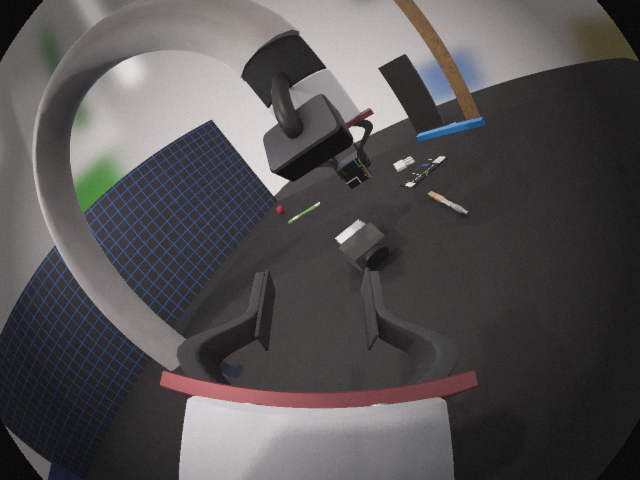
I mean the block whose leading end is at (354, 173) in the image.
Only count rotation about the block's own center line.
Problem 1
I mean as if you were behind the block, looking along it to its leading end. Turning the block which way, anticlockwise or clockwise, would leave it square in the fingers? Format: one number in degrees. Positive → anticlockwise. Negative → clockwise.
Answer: 4
